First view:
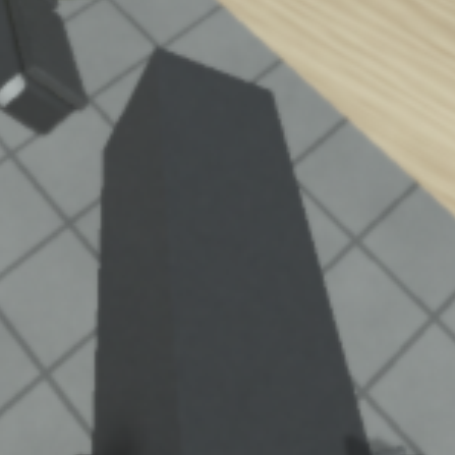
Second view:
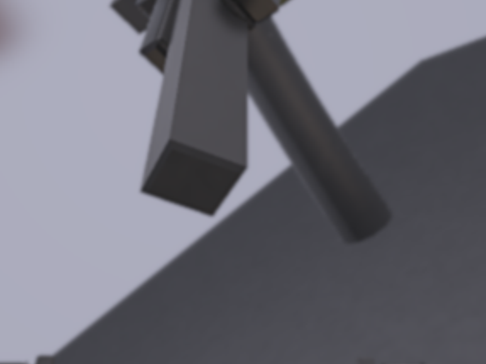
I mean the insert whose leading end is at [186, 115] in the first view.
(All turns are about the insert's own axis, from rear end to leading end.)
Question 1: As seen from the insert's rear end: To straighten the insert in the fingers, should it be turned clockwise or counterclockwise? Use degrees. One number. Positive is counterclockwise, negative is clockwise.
26
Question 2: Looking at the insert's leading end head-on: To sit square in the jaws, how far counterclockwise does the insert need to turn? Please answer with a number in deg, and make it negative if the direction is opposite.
-26
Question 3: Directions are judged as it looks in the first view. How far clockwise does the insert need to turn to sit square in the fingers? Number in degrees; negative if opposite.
-26
